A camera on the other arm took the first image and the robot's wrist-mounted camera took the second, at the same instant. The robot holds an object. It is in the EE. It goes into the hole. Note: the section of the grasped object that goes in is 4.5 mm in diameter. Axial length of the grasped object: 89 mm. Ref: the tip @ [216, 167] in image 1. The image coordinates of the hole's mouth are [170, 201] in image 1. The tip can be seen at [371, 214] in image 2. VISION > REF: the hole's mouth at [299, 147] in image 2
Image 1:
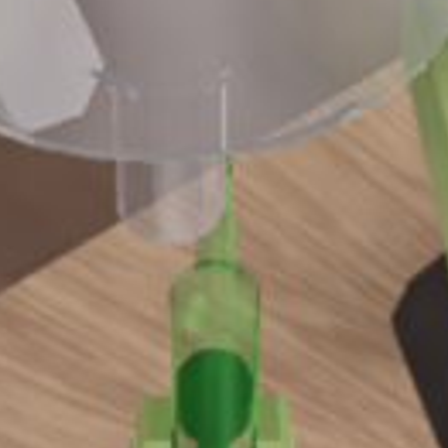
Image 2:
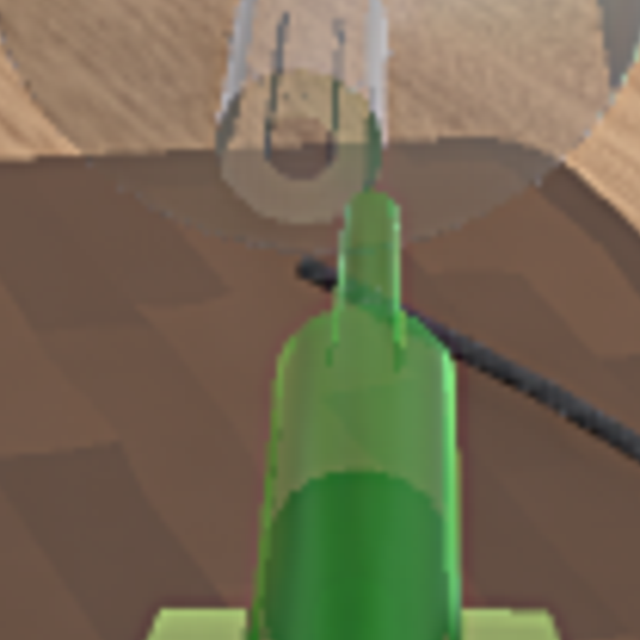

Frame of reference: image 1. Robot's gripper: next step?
Move the object 5 mm left and 5 mm closer to the camera. Then slide it straight in.
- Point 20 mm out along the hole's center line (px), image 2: [284, 295]
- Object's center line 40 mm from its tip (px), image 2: [358, 562]
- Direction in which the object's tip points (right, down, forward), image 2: [0.01, -0.52, 0.85]
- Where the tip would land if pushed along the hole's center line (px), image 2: [371, 213]
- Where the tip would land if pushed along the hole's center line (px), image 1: [216, 166]
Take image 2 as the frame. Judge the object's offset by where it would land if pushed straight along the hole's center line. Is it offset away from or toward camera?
Away
